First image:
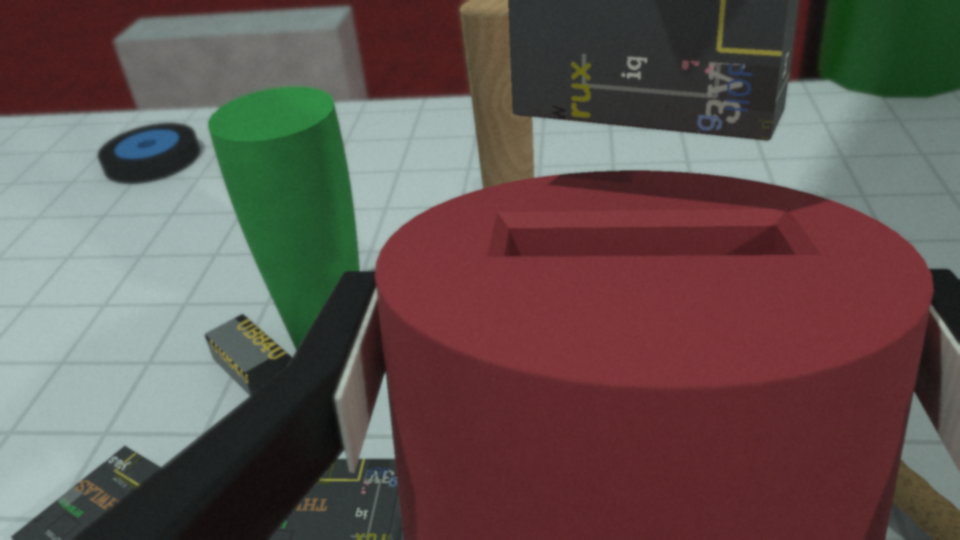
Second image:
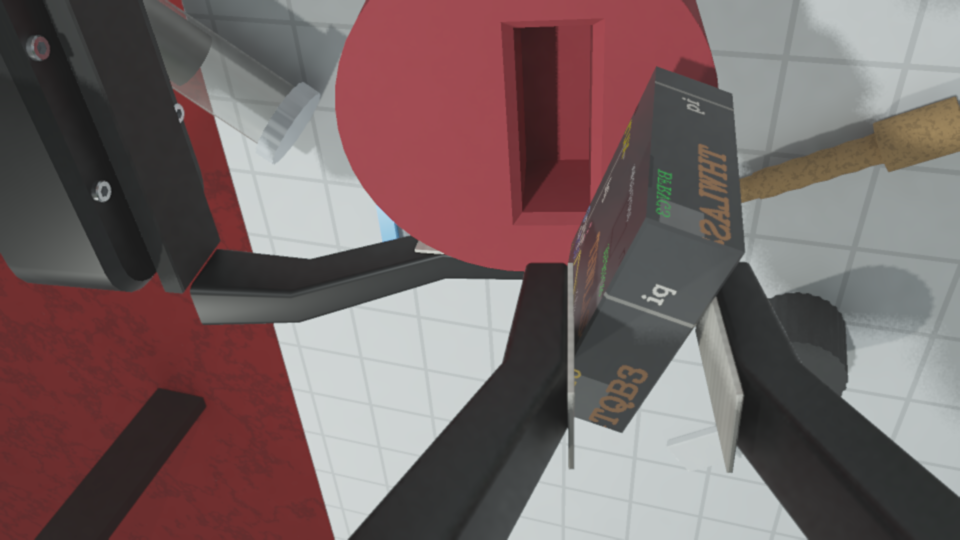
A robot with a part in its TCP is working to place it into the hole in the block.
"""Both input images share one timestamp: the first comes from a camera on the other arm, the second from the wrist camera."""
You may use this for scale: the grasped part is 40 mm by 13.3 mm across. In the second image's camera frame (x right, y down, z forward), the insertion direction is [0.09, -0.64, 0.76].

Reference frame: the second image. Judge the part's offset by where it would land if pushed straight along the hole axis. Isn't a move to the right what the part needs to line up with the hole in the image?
No
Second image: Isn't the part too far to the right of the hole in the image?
Yes
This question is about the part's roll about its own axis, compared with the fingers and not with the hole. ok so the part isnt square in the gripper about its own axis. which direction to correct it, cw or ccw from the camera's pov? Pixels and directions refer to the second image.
ccw
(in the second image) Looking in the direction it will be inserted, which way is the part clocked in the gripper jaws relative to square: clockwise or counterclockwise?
Clockwise
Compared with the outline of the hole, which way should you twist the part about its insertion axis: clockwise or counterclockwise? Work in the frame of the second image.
Twist it counterclockwise.
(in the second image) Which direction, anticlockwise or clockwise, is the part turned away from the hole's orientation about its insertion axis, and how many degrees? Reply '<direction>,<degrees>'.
clockwise,20
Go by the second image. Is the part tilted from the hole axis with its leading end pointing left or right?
Right
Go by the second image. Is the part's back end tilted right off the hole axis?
No
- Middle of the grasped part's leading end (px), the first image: [645, 114]
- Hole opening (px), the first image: [645, 231]
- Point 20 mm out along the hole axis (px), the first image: [649, 95]
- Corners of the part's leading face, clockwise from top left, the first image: [516, 115], [544, 92], [780, 113], [767, 141]
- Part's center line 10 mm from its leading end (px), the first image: [648, 51]
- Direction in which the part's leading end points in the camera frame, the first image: [0.06, 0.87, 0.50]
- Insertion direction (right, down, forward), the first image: [0.05, 0.91, 0.40]
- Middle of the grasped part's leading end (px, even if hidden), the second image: [645, 173]
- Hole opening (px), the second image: [554, 131]
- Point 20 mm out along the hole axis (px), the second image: [552, 190]
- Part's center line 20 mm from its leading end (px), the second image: [639, 241]
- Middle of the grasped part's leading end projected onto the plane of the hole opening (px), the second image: [640, 134]
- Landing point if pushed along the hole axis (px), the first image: [642, 195]
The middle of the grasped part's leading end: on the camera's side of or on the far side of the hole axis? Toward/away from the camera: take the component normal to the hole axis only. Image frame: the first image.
Far side
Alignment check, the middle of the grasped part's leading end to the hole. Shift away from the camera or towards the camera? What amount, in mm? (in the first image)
16.4 mm towards
